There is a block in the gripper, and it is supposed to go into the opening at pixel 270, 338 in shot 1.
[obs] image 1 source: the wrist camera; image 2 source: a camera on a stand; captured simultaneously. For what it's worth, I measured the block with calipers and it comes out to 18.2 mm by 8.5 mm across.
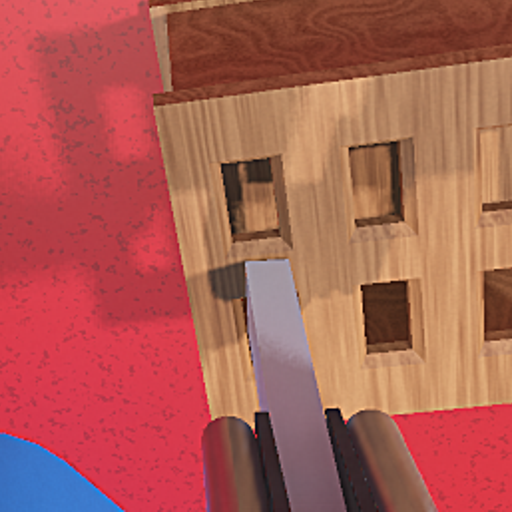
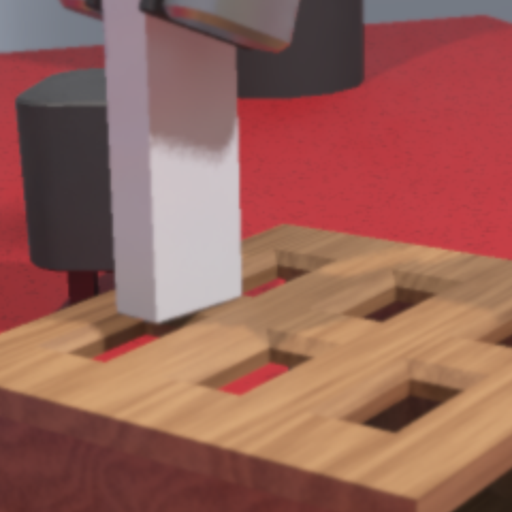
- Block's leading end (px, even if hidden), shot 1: [267, 295]
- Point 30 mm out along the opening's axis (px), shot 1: [294, 468]
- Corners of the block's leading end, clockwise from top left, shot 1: [246, 261], [286, 259], [288, 328], [250, 330]
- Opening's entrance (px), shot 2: [124, 330]
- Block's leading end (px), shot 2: [180, 305]
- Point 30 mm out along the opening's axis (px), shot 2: [109, 129]
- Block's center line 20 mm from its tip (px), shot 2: [175, 177]
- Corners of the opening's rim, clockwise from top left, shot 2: [55, 344], [144, 307], [191, 317], [104, 355]
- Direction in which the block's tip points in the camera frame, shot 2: [0.01, 0.96, 0.28]
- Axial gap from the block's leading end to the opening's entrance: 1 mm
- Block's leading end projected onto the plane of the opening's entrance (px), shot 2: [180, 309]
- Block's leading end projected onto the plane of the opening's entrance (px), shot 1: [267, 293]

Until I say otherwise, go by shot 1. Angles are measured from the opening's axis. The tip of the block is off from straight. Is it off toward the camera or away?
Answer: away

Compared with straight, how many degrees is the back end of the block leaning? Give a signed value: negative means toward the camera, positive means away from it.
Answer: -2°

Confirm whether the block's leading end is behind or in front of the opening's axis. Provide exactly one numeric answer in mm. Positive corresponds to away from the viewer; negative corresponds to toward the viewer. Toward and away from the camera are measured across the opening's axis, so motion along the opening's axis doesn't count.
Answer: -12

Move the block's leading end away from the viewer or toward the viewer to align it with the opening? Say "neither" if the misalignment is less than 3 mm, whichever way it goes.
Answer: Away
